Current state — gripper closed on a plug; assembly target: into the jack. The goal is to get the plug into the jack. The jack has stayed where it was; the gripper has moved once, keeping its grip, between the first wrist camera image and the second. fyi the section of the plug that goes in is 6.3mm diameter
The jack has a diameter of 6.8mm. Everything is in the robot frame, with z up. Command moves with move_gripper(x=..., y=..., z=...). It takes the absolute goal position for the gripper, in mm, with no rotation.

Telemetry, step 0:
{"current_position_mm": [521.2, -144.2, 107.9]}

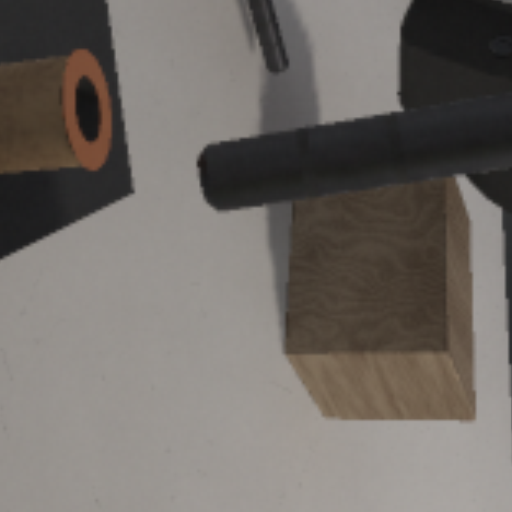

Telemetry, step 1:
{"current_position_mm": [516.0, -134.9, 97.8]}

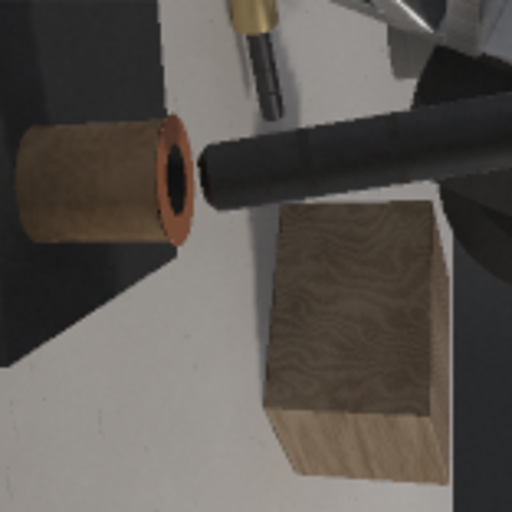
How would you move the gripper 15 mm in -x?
move_gripper(x=501.0, y=-134.9, z=97.8)
